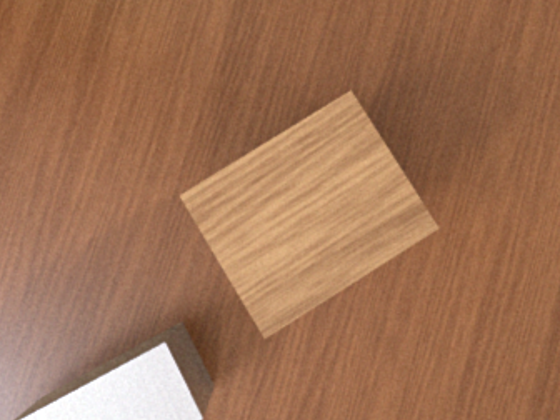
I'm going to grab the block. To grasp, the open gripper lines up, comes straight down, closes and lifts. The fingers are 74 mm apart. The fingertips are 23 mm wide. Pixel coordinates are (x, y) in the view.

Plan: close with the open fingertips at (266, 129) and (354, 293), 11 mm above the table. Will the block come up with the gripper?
Yes
